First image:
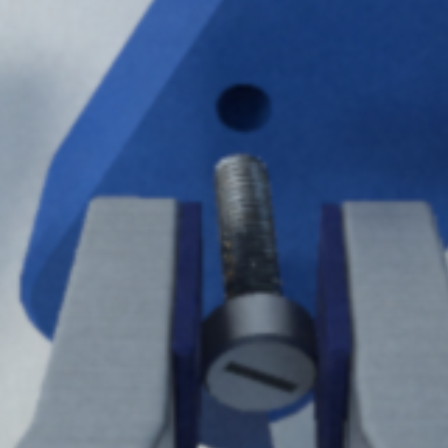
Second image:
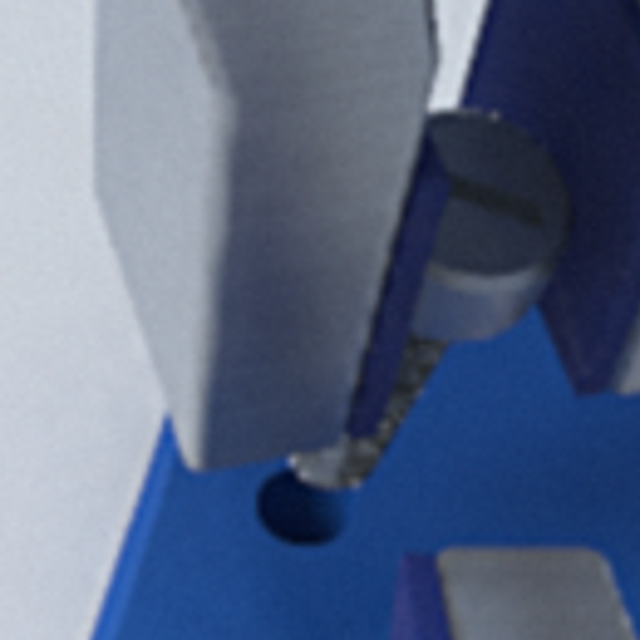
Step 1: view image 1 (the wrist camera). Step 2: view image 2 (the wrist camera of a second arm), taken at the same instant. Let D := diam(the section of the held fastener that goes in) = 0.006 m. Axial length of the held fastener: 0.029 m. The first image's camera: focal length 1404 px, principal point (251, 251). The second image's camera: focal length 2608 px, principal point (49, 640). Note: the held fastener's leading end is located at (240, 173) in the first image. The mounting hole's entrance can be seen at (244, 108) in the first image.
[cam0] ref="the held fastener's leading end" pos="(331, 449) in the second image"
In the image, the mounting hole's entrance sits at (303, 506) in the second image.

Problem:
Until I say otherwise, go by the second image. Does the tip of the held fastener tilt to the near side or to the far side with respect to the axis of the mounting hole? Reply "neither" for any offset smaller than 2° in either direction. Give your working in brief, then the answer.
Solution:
Tip at (331, 449)
20 mm back along its center line: (425, 279)
If it were straight, that would be at (373, 237)
The difference has a component of 27.5 px to the near side
At about 13.94 px/mm, that's 27.5 / 13.94 = 2.0 mm
Its back end leans asin(2.0 / 20) = 6° that way, so its tip points to the far side
So: Far side
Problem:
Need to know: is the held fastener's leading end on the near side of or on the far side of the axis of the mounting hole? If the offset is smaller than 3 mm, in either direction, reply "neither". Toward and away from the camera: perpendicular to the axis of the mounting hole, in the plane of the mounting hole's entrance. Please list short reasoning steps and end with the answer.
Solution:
The second image: tip at (331, 449), mounting hole at (303, 506)
The first image: tip at (240, 173), mounting hole at (244, 108)
Let g be the gap along the axis, d the offset away from the second image's camera, and s the offset to the right in the second image
s ≈ 1.0 mm
In the second image it looks 3.8 mm out along the axis: 0.58 g + 0.82 d = 3.8
In the first image it looks 7.0 mm out along the axis: 0.51 g - 0.78 d + 0.36 s = 7.0
Solving: g = 9.7 mm, d = -2.2 mm
So: neither
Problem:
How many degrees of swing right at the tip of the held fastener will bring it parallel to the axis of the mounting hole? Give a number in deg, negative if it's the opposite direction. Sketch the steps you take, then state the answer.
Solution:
Tip at (331, 449)
20 mm back along its center line: (425, 279)
If it were straight, that would be at (373, 237)
The difference has a component of 59.2 px right
At about 18.25 px/mm, that's 59.2 / 18.25 = 3.2 mm
Its back end leans asin(3.2 / 20) = 9° that way, so its tip points left
So: 9
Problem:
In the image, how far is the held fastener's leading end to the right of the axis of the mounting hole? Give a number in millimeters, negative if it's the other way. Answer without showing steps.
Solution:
1.0
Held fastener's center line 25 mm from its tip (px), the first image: (258, 348)
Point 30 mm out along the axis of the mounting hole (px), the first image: (234, 268)
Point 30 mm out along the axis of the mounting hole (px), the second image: (361, 200)
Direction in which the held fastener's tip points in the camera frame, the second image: [-0.16, 0.40, 0.90]
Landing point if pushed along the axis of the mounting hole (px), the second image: (314, 536)
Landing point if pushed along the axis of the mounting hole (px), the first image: (243, 126)
